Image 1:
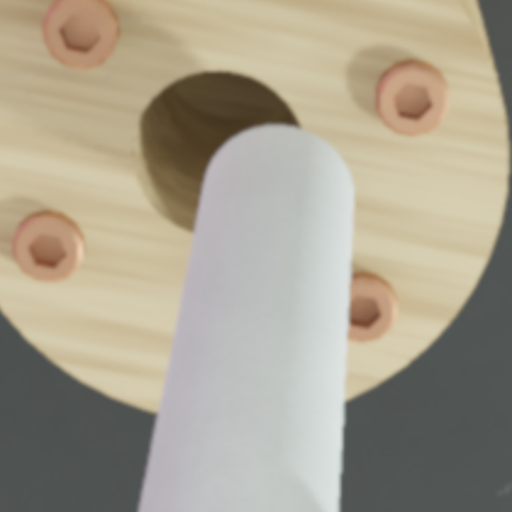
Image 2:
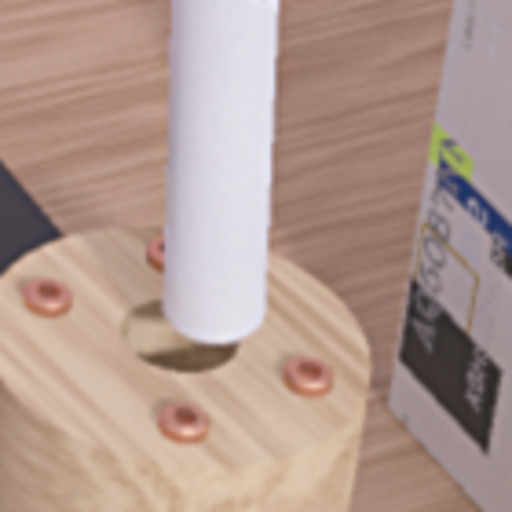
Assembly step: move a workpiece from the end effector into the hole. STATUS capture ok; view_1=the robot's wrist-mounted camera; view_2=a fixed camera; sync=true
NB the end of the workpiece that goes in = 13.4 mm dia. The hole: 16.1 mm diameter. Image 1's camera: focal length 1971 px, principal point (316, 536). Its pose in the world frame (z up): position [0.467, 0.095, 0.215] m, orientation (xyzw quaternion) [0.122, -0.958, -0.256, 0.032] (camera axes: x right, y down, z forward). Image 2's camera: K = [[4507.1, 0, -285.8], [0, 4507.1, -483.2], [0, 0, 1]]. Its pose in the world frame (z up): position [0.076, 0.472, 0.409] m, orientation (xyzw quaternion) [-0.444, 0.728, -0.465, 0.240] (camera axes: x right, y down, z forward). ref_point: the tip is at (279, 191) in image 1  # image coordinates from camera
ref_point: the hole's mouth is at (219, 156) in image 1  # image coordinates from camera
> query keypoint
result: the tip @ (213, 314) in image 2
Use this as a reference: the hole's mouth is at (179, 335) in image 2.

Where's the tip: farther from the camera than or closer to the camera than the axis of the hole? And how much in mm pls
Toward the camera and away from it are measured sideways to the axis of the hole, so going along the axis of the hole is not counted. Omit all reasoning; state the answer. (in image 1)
0.2 mm farther
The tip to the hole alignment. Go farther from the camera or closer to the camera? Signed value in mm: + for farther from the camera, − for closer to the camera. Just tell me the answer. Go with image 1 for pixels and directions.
-0.2
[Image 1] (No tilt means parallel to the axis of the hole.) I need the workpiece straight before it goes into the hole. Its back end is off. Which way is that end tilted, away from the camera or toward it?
Away from the camera.
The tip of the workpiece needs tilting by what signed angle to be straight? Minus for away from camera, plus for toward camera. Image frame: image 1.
-5°
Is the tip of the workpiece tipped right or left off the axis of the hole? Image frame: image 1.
Right
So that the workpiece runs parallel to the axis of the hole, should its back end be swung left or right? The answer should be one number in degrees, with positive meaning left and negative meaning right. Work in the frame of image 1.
-2
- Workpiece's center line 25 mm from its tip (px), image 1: (262, 326)
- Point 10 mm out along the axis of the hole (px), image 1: (214, 193)
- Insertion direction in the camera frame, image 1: [0.00, -0.50, 0.87]
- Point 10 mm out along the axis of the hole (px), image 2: (187, 275)
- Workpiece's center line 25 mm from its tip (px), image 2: (218, 163)
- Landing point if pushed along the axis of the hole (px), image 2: (207, 358)
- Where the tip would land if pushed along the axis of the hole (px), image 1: (280, 164)
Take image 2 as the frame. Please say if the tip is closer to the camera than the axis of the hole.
Yes
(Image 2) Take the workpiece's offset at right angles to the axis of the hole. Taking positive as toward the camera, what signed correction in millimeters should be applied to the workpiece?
-3.9 mm
